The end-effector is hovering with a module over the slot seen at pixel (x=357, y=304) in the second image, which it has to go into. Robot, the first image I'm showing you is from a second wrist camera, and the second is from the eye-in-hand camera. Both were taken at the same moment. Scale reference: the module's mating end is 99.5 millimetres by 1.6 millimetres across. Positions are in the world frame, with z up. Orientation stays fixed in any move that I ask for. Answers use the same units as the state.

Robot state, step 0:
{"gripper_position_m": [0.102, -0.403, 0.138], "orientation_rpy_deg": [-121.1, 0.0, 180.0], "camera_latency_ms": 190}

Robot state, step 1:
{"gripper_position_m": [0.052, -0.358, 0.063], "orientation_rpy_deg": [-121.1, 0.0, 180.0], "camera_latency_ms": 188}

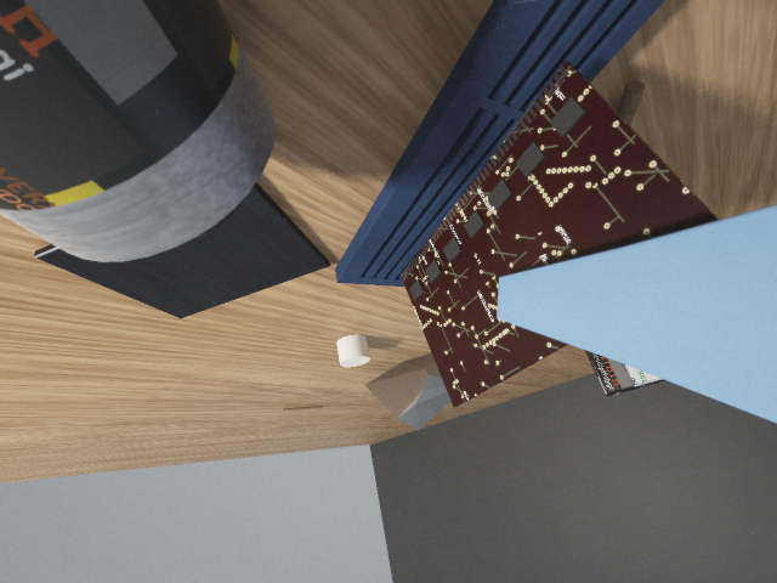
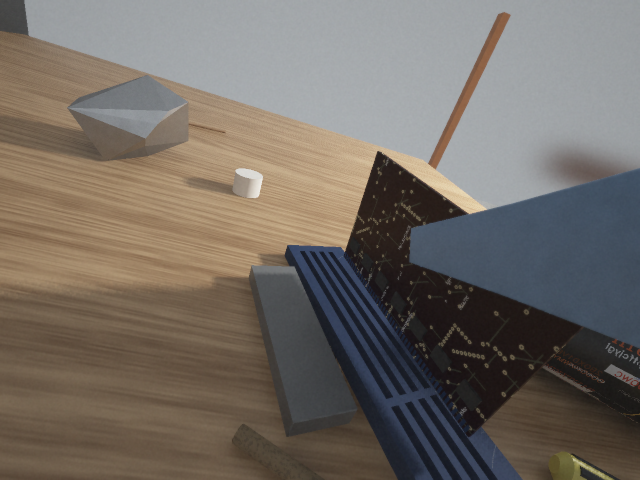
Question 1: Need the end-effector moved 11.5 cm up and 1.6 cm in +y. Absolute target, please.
[0.052, -0.342, 0.178]

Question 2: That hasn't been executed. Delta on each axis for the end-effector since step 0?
[-0.050, 0.045, -0.075]

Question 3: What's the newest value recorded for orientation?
[-121.1, 0.0, 180.0]
